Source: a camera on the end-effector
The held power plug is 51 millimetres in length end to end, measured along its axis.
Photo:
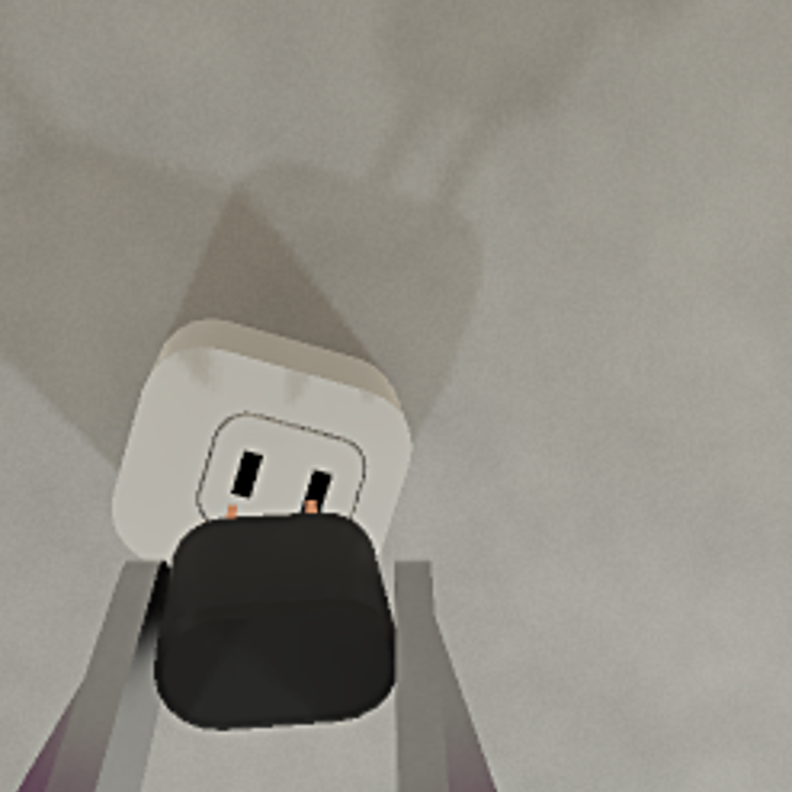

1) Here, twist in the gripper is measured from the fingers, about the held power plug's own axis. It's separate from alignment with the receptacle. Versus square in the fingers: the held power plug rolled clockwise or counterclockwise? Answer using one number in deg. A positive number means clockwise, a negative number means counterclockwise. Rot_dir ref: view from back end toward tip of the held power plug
-1

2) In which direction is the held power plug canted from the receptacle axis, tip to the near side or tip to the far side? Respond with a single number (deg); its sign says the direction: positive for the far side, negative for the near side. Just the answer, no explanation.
0

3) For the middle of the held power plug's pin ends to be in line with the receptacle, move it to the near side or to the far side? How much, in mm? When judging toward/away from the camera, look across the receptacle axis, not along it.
near side, 1 mm

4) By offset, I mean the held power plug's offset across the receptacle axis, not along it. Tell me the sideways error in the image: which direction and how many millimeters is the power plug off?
Left, 2 mm

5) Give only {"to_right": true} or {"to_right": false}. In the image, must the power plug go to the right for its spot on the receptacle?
{"to_right": true}

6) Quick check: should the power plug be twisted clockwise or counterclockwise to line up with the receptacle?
clockwise

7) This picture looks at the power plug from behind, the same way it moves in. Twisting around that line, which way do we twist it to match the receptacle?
Clockwise.

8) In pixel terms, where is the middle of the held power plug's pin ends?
(272, 519)

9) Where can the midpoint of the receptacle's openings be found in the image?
(281, 483)

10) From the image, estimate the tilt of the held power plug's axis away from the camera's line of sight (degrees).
20 degrees

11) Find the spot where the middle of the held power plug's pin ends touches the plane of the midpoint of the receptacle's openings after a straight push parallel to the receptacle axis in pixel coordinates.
(272, 487)

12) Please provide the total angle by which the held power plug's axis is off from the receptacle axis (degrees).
1 degree
